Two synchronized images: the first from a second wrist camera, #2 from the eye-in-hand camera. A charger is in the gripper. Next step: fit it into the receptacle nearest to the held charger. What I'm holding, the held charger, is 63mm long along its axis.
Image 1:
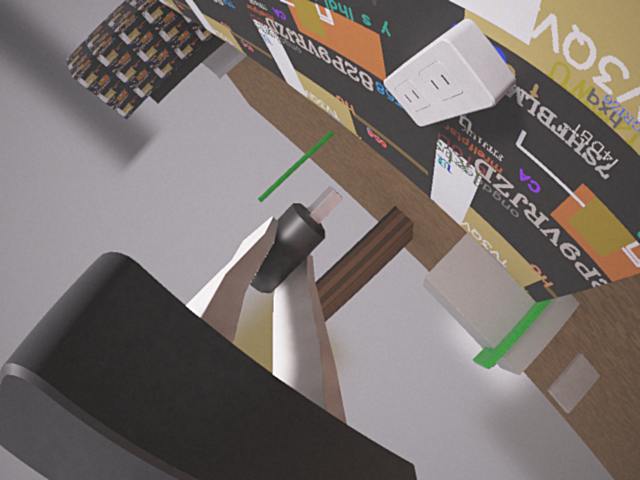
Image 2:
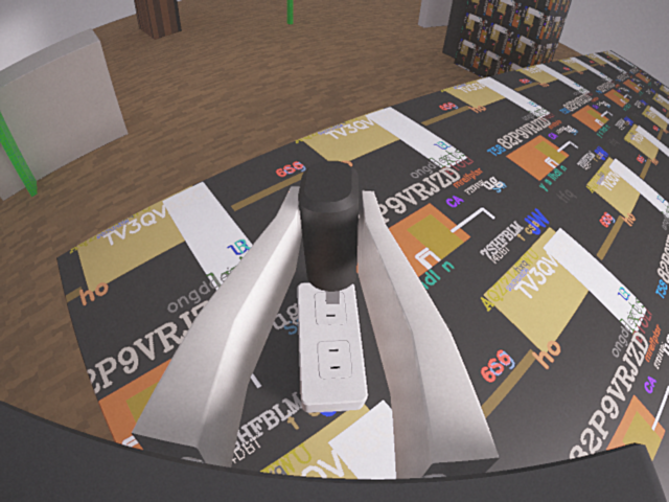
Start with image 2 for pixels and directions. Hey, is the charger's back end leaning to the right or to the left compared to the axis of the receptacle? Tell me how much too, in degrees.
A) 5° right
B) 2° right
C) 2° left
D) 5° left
D
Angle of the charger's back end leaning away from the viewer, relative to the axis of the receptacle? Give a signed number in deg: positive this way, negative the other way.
6
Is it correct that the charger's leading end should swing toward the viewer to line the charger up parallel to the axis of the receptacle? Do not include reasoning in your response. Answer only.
no
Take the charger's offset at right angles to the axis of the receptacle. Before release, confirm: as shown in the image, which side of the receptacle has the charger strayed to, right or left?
Left
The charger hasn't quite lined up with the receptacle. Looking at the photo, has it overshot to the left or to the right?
It has overshot to the left.
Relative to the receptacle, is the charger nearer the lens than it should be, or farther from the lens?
Nearer
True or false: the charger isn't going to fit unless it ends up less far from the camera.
False
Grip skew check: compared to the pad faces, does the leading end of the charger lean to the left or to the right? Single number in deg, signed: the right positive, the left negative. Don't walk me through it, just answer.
5
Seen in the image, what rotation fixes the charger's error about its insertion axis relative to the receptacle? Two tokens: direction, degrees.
anticlockwise 7
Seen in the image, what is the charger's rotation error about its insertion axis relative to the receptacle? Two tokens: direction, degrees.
clockwise 7
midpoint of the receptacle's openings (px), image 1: [439, 82]
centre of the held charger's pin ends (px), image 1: [336, 191]
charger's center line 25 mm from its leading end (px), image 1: [302, 226]
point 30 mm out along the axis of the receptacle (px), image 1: [405, 113]
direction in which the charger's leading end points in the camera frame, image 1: [0.69, -0.71, -0.17]
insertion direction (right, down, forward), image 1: [0.72, -0.69, -0.03]
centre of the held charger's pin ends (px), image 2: [333, 292]
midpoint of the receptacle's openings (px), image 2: [334, 358]
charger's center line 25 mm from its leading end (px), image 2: [332, 255]
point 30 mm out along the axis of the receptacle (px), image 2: [337, 340]
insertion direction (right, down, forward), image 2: [-0.03, 0.62, 0.79]
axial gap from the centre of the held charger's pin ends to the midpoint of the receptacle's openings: 0.0872 m
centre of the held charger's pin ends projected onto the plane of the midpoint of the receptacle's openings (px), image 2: [326, 360]
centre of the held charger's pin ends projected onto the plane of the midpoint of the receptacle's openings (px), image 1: [446, 89]
